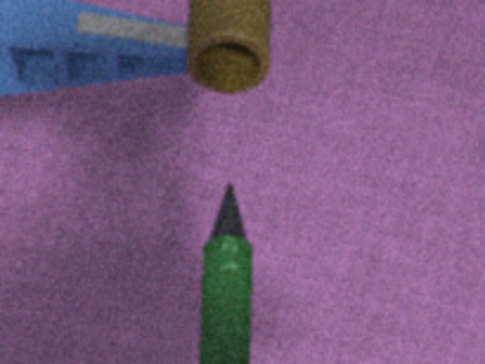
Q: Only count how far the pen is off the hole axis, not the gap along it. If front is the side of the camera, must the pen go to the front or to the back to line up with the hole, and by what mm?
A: To the front, 1.1 mm.
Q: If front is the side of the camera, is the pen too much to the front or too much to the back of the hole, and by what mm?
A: Too much to the back, 1.1 mm.
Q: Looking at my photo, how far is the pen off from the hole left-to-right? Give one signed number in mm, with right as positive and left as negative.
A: +1.1 mm
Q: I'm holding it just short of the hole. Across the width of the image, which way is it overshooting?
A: To the right.
